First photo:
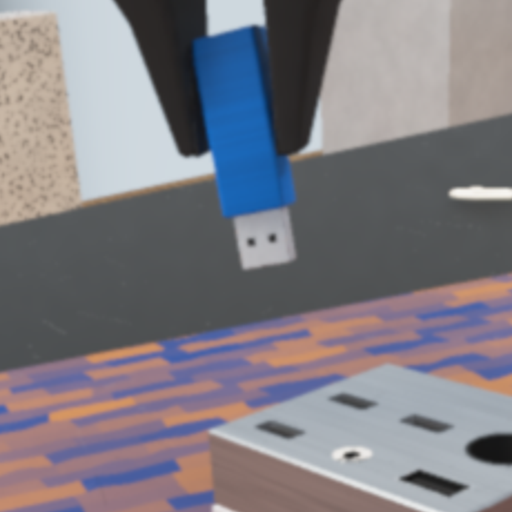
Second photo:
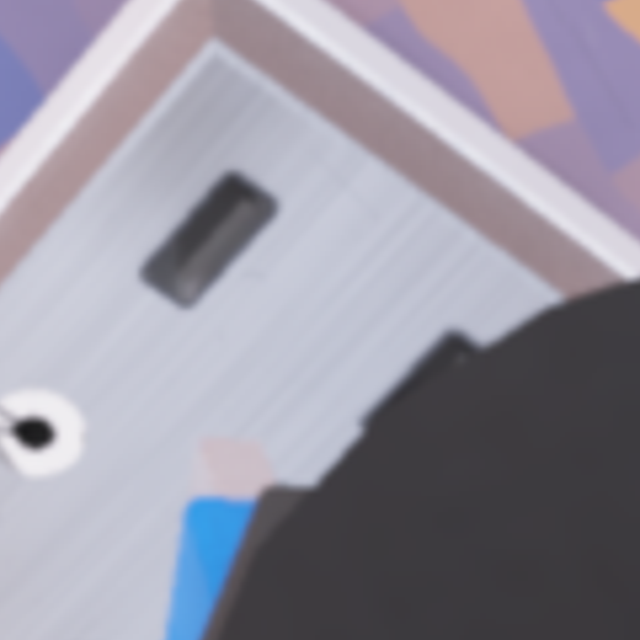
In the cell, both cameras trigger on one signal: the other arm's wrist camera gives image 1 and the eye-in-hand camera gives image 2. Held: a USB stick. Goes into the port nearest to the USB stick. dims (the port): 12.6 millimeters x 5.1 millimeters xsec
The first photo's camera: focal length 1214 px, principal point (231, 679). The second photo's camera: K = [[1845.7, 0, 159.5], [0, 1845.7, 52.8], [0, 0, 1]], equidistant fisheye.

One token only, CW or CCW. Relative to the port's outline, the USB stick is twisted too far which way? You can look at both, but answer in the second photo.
CCW
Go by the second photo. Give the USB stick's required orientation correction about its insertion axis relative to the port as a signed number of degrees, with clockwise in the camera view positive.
30°
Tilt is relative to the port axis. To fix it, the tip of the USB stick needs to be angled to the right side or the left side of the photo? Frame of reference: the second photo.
It needs to be angled to the right side.
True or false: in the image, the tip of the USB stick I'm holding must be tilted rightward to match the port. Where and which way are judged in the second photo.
True
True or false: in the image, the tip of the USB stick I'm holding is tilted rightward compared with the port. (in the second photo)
False
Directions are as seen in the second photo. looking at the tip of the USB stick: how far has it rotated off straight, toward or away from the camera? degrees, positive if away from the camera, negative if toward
+8°
